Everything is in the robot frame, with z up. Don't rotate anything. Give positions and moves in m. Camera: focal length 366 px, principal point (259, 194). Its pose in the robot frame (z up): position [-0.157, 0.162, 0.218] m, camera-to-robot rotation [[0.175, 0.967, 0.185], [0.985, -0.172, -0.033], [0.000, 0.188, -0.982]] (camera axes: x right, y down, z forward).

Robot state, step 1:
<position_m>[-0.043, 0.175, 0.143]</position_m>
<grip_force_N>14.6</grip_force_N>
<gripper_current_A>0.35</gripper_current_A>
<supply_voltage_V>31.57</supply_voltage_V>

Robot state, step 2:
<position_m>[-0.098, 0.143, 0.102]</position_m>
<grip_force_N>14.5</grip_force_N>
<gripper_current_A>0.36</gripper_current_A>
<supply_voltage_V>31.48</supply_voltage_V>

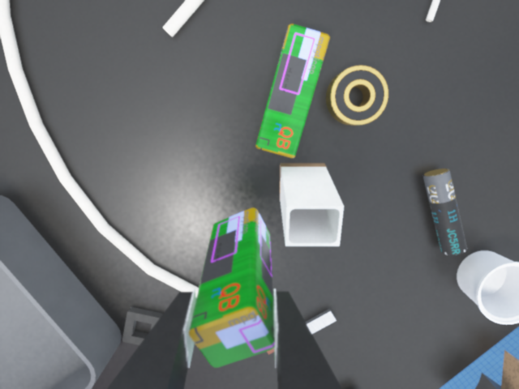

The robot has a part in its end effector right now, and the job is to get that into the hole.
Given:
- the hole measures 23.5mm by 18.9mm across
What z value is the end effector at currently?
0.102 m

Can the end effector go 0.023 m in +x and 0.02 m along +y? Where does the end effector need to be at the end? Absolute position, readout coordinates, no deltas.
[-0.075, 0.163, 0.102]

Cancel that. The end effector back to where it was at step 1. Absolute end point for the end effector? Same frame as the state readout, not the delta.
[-0.043, 0.175, 0.143]
